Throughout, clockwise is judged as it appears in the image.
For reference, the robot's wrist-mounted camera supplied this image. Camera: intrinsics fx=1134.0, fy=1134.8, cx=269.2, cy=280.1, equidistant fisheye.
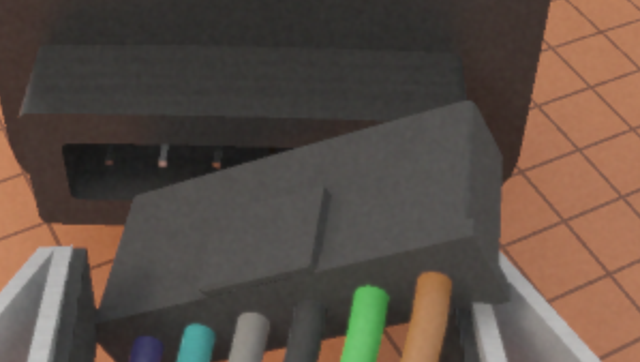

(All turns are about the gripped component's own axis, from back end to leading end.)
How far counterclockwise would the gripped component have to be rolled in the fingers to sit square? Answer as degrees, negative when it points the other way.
-28.7
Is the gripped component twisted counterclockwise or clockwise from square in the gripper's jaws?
Counterclockwise
